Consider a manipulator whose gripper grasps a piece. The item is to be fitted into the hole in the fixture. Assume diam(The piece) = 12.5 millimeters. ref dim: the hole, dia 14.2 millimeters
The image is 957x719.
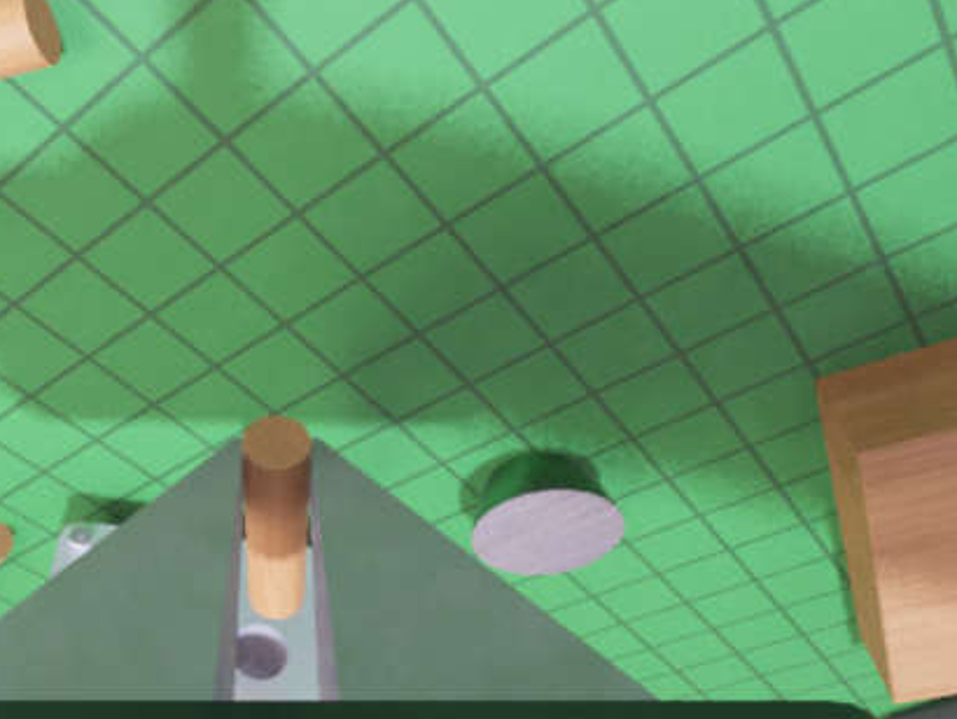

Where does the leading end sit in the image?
(276, 593)
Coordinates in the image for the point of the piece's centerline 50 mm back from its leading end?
(276, 448)
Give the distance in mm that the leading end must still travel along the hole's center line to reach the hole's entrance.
26.1 mm
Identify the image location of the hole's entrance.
(259, 651)
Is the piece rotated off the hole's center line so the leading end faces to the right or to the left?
Right
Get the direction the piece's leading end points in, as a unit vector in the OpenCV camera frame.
[0.00, 0.73, 0.68]
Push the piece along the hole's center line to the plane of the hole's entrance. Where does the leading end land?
(259, 648)
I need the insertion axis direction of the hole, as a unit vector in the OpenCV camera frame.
[-0.16, 0.72, 0.68]
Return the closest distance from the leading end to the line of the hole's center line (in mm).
0.8 mm
